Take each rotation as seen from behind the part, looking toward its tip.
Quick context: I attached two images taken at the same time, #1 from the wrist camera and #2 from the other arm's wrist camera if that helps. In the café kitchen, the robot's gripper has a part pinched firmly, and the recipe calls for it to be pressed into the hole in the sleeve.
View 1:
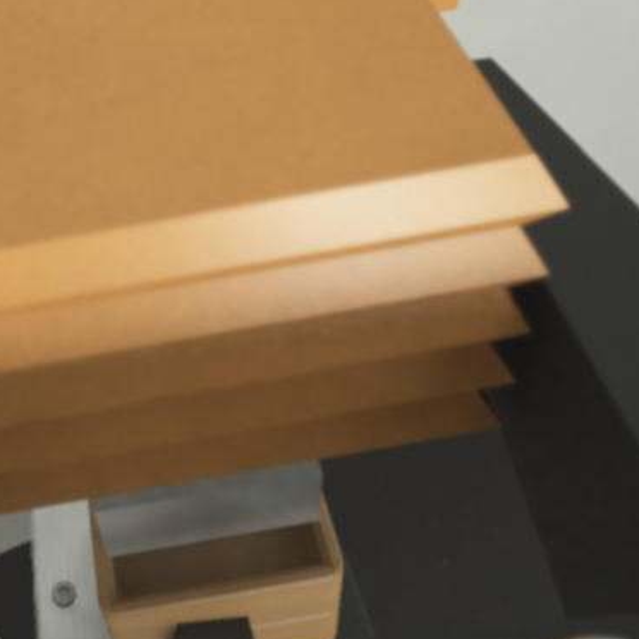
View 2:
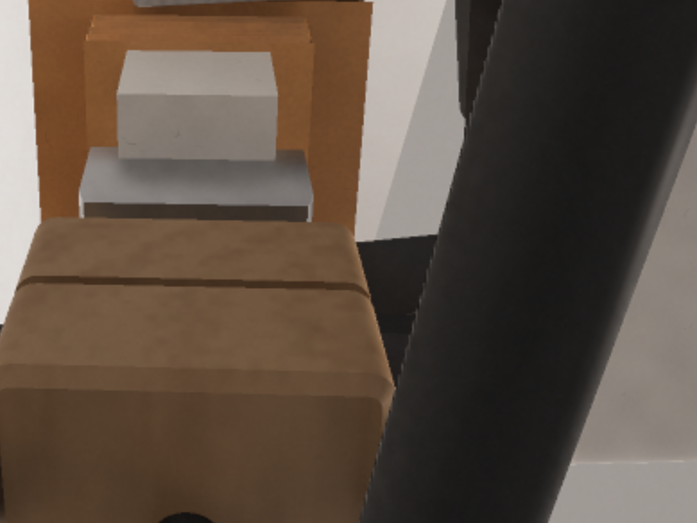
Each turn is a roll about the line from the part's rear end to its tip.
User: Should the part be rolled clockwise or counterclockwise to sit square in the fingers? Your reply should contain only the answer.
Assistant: Clockwise

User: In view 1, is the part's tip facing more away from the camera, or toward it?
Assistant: Away

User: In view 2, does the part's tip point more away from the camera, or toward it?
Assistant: Toward
